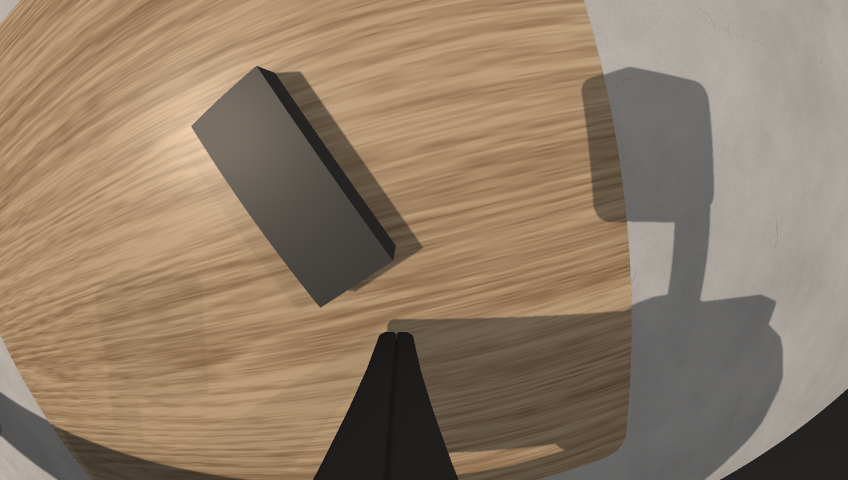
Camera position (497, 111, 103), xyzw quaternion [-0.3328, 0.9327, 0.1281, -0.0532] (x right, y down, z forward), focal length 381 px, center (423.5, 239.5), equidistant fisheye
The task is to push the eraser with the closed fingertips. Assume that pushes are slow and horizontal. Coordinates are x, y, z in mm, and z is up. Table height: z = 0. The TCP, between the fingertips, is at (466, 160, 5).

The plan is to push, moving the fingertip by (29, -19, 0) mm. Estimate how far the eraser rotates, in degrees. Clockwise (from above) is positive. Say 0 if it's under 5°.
-7
